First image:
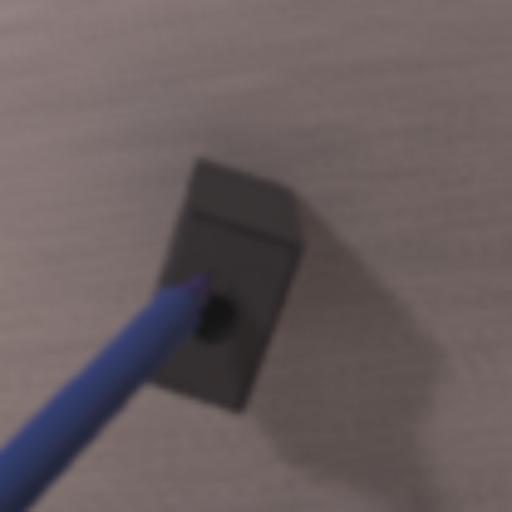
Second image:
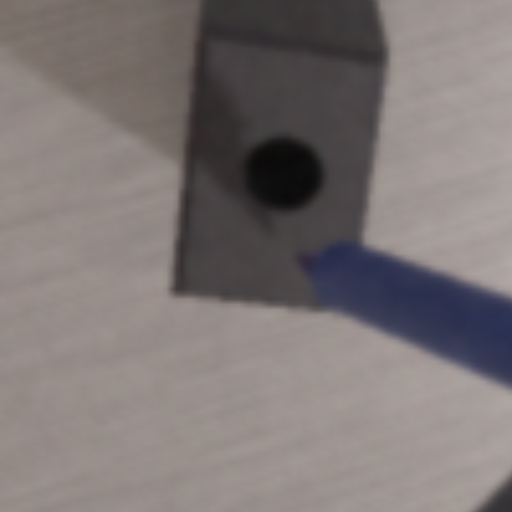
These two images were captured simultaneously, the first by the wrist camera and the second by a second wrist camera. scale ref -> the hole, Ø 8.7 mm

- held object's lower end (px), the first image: (213, 272)
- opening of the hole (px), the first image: (212, 318)
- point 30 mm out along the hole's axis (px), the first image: (206, 383)
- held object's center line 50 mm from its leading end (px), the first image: (68, 423)
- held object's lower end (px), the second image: (297, 257)
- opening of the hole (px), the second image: (283, 174)
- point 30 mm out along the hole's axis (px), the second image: (286, 270)
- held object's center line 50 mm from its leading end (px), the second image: (483, 331)
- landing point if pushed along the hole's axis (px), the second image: (297, 248)
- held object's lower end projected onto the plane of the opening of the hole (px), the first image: (214, 266)

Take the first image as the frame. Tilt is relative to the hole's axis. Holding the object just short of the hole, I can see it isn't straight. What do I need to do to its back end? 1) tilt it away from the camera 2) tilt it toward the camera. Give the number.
2

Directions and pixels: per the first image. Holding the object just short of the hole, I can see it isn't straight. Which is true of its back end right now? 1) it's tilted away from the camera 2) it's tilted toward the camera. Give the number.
1

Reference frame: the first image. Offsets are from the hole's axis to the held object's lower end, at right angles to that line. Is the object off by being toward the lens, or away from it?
Toward the lens, 8.6 mm.

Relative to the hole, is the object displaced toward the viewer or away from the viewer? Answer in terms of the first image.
Toward the viewer

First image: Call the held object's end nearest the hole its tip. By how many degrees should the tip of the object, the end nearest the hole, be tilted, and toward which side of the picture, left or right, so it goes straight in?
19° to the left

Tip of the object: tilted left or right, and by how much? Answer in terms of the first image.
Right by 19°
